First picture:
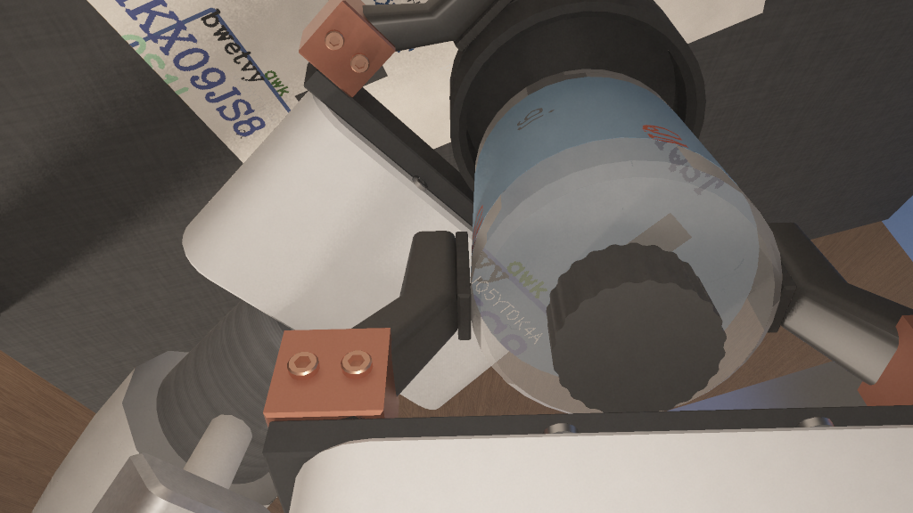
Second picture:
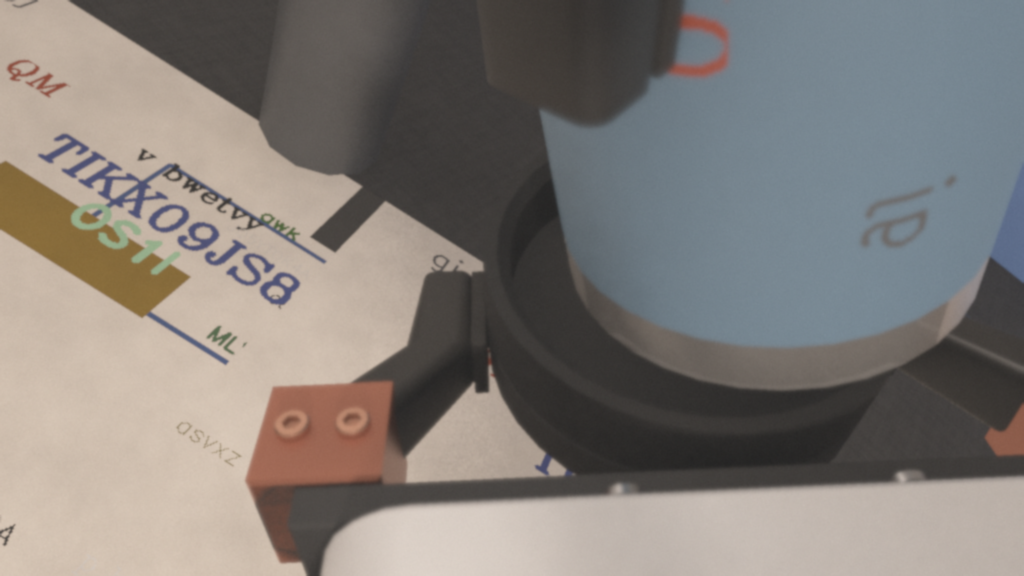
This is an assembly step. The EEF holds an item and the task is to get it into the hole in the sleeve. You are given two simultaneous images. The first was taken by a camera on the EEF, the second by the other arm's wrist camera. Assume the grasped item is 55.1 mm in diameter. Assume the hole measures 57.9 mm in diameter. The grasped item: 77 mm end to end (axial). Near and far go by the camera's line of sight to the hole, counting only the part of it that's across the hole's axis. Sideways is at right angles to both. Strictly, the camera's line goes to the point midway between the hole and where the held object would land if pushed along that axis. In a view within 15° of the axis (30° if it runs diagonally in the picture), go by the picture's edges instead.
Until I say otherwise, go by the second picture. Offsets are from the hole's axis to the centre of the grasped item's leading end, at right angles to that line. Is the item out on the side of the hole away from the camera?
No
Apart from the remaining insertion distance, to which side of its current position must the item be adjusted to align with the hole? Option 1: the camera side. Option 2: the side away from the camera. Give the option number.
2
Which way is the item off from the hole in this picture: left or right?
right
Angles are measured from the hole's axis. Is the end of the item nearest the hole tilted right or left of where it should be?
right
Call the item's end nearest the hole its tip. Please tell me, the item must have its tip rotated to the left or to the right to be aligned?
To the left.
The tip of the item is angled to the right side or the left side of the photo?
It is angled to the right side.
